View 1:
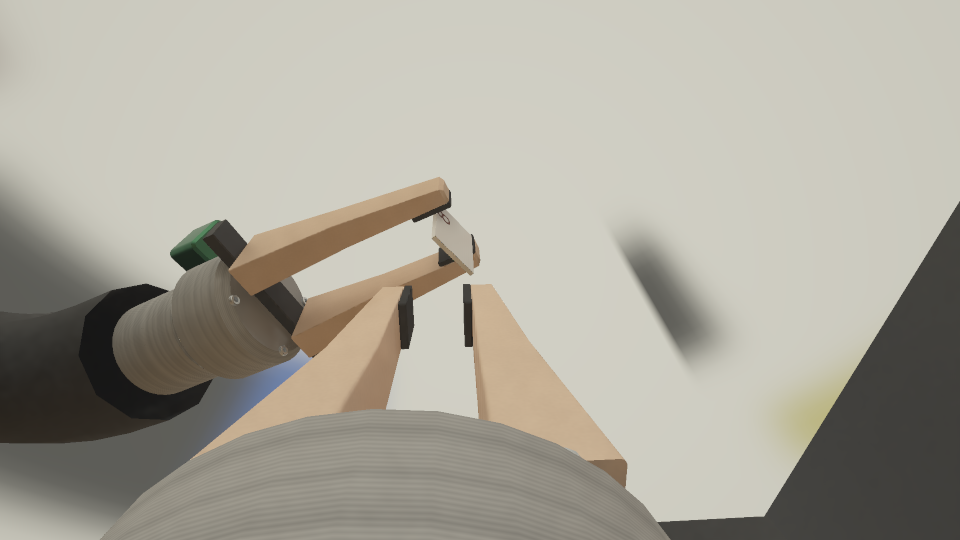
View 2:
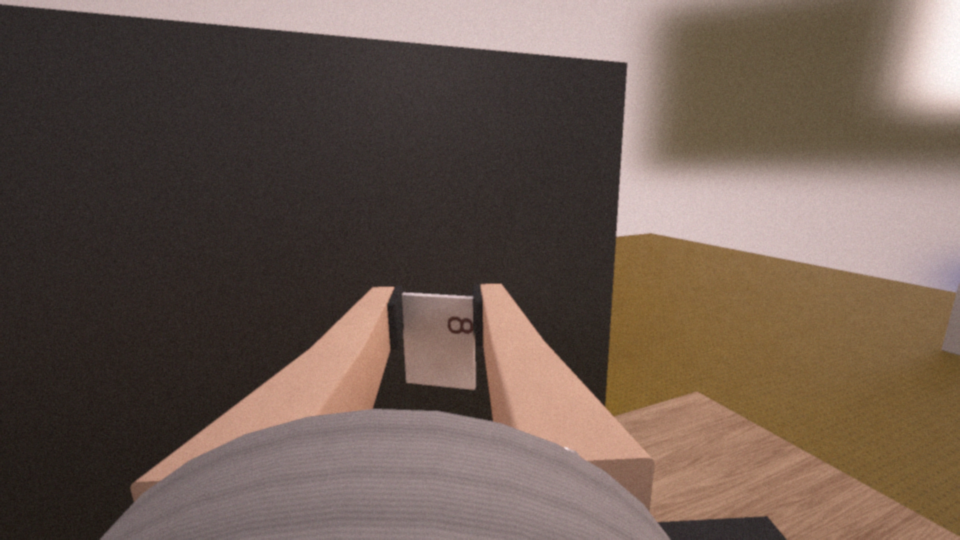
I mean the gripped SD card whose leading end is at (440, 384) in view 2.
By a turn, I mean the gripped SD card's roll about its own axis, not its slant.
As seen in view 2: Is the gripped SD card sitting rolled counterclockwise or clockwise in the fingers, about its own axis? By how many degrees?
16° clockwise

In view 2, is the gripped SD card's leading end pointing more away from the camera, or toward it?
away

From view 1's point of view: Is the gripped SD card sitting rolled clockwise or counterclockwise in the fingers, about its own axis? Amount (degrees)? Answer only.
16° counterclockwise
